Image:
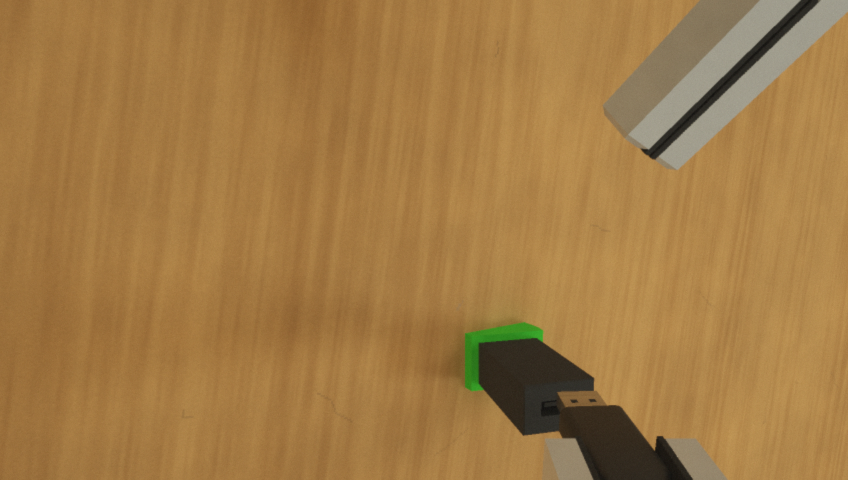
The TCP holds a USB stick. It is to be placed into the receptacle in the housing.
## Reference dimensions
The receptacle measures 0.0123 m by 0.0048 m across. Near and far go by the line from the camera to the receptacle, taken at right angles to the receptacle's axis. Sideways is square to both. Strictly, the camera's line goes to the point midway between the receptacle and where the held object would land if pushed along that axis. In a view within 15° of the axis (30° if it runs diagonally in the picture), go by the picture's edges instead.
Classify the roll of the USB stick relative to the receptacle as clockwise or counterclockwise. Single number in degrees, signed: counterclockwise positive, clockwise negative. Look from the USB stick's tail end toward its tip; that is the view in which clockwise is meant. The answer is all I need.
0
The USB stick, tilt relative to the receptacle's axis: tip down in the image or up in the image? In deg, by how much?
up, 11°
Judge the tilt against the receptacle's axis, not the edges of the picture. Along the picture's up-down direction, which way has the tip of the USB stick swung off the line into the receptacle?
Upward
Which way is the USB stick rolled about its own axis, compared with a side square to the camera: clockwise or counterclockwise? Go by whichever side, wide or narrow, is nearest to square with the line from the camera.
clockwise
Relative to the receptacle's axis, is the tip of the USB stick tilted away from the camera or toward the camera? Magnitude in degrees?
away, 3°
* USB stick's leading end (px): [576, 397]
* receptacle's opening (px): [559, 407]
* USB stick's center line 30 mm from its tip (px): [616, 460]
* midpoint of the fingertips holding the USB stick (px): [615, 458]
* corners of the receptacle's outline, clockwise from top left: [541, 401], [577, 397], [577, 412], [541, 416]
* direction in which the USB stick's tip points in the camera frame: [-0.06, -0.23, 0.97]
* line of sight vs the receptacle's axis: 35°
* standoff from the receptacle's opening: 9.4 mm
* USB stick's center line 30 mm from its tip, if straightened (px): [636, 446]
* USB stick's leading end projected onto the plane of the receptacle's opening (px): [561, 385]
